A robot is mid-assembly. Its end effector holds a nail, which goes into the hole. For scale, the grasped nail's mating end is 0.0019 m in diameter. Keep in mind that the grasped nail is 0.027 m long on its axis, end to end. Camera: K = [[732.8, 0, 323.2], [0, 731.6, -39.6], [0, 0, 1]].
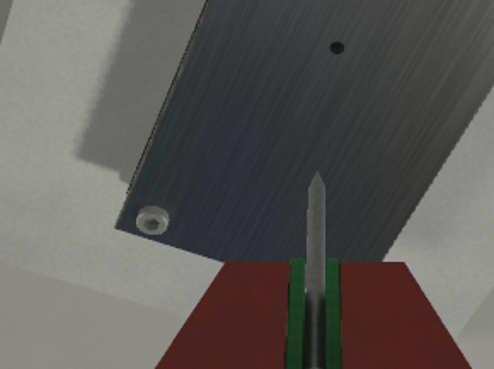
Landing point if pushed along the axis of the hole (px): (319, 38)
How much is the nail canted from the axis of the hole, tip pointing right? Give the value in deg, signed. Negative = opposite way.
0
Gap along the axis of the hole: 29.5 mm
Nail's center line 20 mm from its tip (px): (315, 325)
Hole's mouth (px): (337, 47)
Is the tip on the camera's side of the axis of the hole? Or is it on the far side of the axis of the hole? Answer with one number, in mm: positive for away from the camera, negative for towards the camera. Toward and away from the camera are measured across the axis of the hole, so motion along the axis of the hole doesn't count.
-1.6
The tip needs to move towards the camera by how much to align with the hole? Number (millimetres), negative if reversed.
-1.6
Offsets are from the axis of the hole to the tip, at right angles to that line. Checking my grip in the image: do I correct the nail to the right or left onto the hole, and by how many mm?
Right, 2.7 mm
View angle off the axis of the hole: 31°
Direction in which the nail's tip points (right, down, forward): [0.00, -0.42, 0.91]
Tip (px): (317, 172)
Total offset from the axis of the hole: 3.1 mm
